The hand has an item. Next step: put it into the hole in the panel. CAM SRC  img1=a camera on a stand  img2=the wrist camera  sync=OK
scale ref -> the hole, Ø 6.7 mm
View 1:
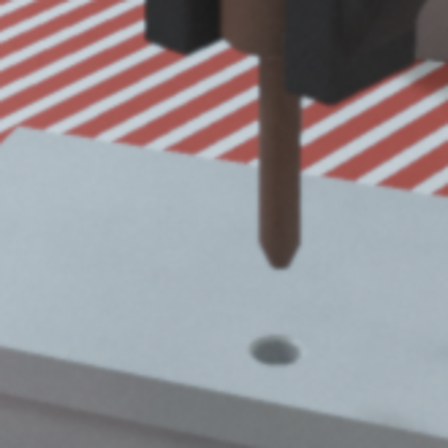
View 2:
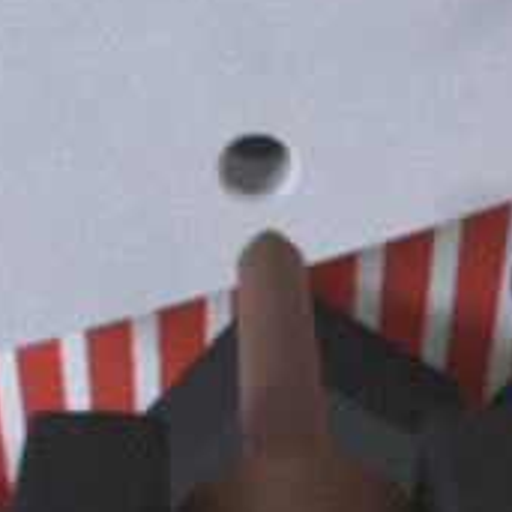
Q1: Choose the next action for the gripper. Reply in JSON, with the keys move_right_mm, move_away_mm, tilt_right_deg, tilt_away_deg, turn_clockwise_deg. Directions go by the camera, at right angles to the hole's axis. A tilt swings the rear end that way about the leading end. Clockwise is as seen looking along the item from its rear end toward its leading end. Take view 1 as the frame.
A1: {"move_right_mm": -0.4, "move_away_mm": 0.2, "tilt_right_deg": 0, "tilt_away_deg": 0, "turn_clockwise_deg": 0}
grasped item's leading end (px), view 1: (279, 264)
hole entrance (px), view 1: (277, 350)
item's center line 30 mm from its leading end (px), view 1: (280, 63)
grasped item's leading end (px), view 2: (269, 244)
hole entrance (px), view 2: (258, 168)
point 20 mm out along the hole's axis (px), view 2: (266, 287)
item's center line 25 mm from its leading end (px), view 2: (285, 441)
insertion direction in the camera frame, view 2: [0.00, -0.40, 0.92]
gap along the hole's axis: 14 mm
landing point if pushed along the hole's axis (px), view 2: (262, 166)
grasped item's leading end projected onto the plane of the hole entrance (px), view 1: (280, 350)
